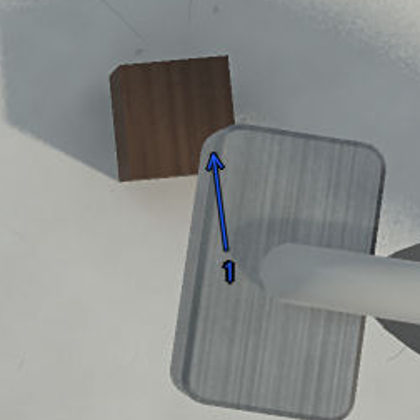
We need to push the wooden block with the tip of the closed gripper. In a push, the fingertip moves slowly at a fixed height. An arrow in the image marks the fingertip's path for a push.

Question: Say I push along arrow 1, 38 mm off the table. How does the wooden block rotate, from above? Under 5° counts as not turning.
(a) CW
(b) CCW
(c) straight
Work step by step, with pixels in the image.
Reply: The push goes from (226, 249) to (213, 155).
In the image, it goes mostly up.
The center of mass is at (171, 121). Projected to the push's height, it's at (176, 118).
The push's line passes right of the center of mass.
Pushing up, right of the center of mass, turns it counterclockwise.
Answer: b
